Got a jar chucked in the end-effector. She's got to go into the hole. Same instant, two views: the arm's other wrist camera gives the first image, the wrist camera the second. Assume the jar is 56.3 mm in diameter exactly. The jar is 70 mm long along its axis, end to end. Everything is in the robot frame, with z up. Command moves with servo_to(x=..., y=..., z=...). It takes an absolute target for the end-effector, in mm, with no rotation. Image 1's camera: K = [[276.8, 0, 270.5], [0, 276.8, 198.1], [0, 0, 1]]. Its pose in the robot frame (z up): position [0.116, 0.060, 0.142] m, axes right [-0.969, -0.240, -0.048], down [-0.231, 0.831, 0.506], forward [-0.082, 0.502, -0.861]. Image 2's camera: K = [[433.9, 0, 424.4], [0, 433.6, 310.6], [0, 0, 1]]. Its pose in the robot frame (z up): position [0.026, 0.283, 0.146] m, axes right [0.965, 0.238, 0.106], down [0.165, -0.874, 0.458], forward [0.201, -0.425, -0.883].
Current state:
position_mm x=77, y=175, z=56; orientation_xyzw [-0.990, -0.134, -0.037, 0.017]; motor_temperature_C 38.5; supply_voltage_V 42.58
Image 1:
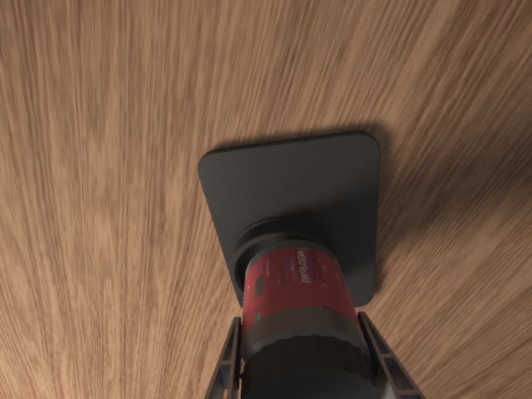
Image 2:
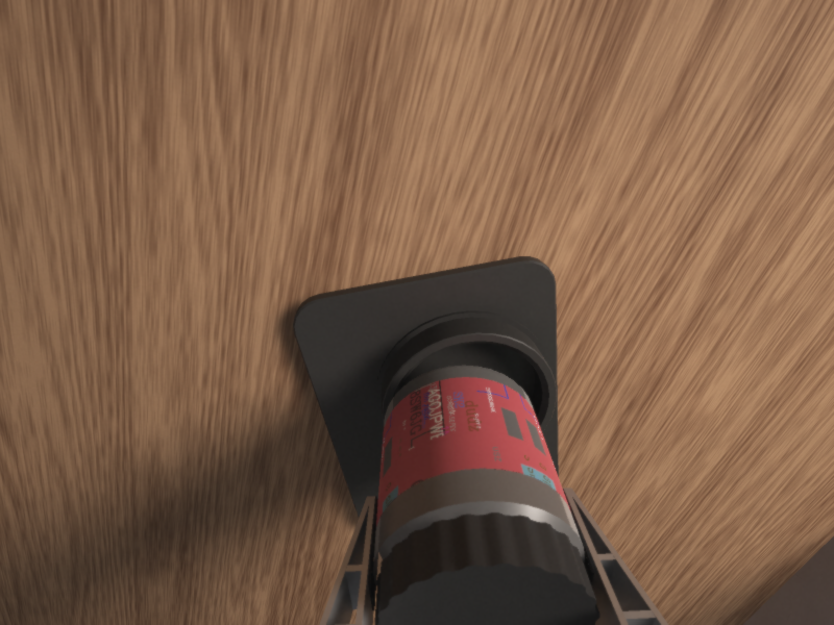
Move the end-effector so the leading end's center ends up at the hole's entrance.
servo_to(x=81, y=180, z=54)
